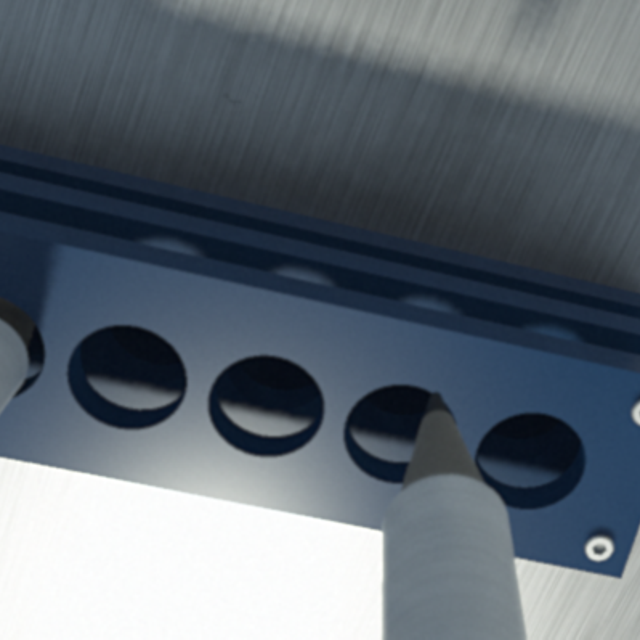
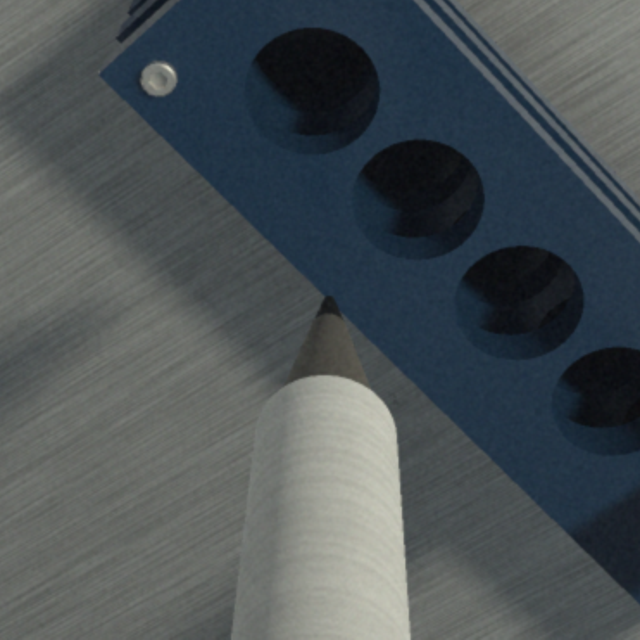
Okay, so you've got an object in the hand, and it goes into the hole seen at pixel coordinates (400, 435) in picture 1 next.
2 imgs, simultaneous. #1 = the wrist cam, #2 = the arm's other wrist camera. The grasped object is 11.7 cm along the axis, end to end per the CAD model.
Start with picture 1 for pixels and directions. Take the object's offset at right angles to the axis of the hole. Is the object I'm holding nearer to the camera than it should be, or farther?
It's nearer than it should be.
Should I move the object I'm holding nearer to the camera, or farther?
I should move it farther.
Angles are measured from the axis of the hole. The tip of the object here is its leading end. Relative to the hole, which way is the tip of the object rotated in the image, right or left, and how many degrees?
Left, 2 degrees
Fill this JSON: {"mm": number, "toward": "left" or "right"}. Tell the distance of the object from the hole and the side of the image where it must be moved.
{"mm": 4.8, "toward": "left"}
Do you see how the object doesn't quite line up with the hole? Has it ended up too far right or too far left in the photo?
It's ended up too far right.
